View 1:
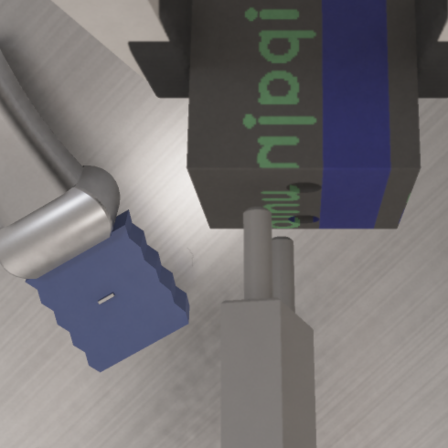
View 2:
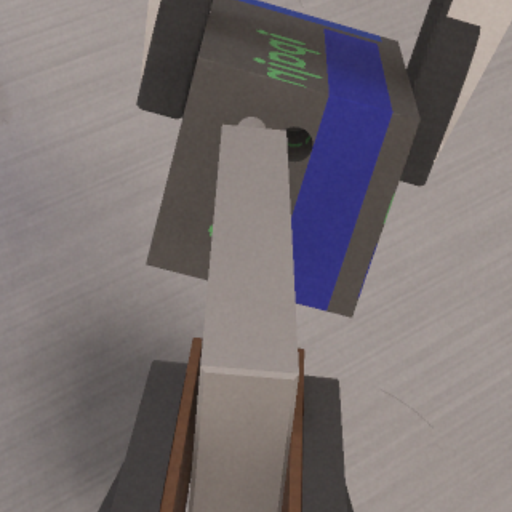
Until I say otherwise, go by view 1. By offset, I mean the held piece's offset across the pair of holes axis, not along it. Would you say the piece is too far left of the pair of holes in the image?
Yes

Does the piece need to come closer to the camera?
No.

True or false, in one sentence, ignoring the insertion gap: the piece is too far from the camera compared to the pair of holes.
False, it is not too far from the camera.

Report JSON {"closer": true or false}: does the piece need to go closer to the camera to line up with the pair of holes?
{"closer": false}
